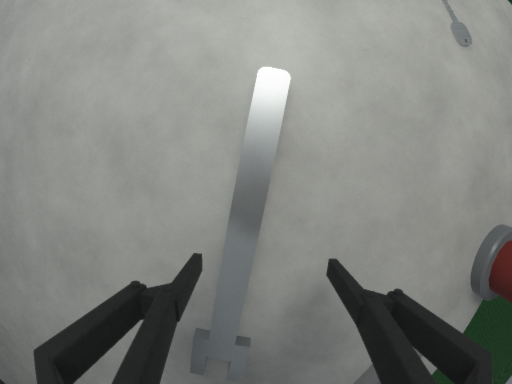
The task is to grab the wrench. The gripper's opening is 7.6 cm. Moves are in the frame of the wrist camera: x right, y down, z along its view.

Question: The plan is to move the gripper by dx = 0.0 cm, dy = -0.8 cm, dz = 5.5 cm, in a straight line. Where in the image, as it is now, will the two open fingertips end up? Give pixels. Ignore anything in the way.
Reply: [215, 234] and [309, 239]

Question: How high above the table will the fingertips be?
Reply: -1.3 cm

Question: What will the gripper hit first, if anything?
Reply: The table

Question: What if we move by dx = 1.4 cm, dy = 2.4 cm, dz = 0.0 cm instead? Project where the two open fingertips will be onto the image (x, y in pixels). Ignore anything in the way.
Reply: [226, 300] and [345, 301]

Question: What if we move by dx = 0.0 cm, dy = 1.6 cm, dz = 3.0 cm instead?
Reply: [211, 272] and [315, 276]

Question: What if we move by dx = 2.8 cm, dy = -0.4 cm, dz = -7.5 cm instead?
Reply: [241, 319] and [444, 303]
